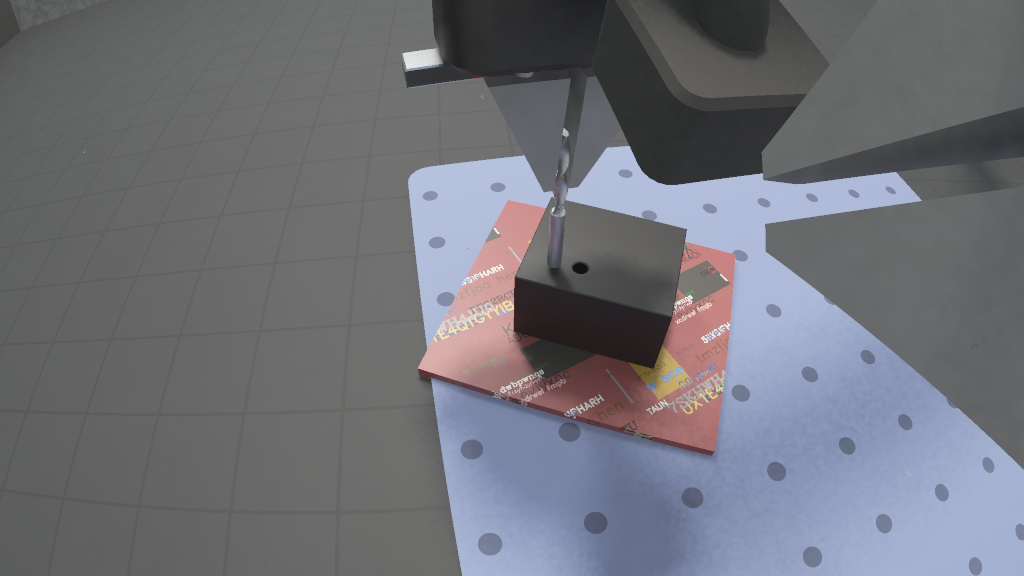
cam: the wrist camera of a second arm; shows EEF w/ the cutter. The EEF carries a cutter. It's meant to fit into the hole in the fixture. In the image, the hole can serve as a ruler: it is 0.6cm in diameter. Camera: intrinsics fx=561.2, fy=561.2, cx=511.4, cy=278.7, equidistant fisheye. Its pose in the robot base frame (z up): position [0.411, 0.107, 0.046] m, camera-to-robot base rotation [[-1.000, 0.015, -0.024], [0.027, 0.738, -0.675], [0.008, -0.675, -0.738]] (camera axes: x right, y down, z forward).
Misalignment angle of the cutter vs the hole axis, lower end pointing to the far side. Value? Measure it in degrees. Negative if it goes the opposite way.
-0.5
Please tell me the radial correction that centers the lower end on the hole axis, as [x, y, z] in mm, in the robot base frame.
[-10.4, 0.4, 0.0]
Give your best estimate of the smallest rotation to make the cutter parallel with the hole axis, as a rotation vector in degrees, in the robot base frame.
[-1, 0, 0]
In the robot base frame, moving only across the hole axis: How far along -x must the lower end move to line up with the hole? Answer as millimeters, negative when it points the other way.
10.4
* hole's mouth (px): (580, 267)
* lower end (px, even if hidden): (554, 263)
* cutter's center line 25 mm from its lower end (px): (557, 214)
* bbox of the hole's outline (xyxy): [572, 262, 587, 273]
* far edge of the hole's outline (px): (580, 262)
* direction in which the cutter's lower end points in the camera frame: [0.00, 0.68, 0.73]
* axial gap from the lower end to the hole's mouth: 1.9 mm
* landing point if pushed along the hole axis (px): (553, 267)
